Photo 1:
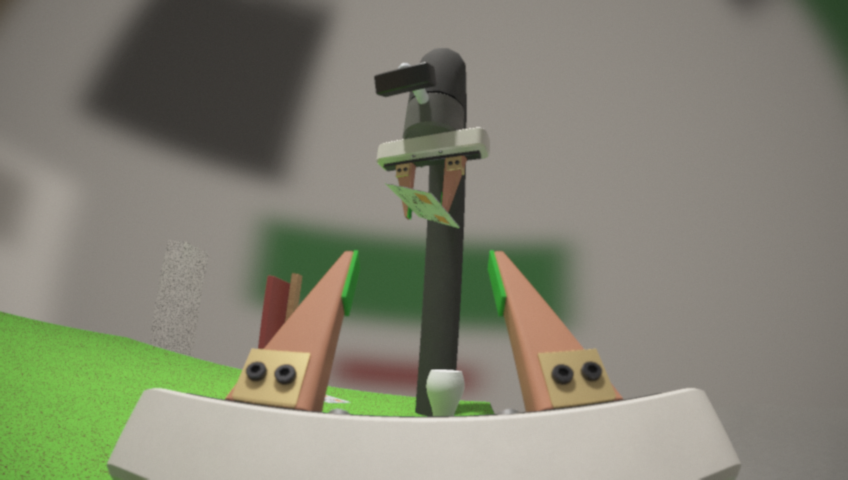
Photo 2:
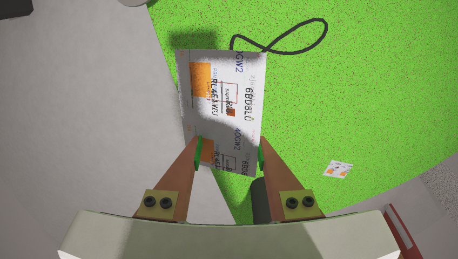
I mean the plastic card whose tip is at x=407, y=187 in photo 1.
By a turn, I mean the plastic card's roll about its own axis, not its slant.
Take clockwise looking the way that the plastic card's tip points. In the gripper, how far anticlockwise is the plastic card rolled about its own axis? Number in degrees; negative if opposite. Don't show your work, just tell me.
+18.7
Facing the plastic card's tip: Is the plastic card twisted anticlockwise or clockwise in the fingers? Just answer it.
Clockwise
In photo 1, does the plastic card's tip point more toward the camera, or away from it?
Toward
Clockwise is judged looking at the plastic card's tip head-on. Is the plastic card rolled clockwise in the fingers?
Yes
